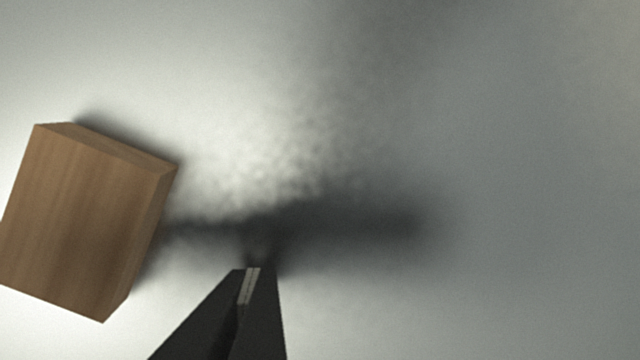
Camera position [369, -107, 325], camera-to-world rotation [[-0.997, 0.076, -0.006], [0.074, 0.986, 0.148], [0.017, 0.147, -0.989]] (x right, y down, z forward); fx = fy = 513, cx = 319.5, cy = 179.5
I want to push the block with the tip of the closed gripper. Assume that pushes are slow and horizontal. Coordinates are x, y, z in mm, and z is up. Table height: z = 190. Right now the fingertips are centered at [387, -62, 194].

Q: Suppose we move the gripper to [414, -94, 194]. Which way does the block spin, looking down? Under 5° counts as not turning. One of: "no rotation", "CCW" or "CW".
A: CCW

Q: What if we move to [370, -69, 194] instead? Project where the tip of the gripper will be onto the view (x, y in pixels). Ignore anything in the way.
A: [316, 249]

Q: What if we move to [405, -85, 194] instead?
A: [175, 202]
